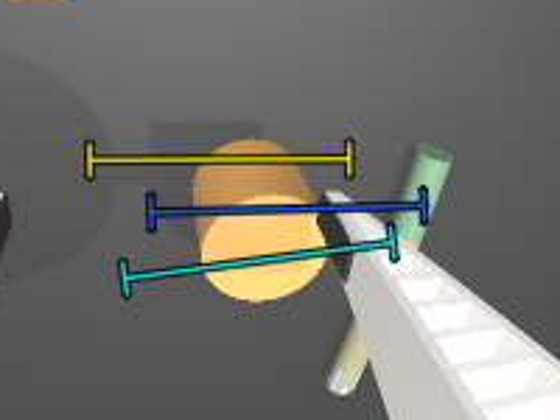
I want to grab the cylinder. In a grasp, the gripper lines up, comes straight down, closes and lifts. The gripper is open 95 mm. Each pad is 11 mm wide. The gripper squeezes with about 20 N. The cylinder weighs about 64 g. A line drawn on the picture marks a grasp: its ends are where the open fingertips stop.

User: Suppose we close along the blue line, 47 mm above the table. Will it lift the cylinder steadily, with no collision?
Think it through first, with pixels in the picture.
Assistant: Open fingertips: (151, 212) and (423, 205)
Way in: clear.
Between the pads: nothing. They close 4 mm short of it.
Answer: No
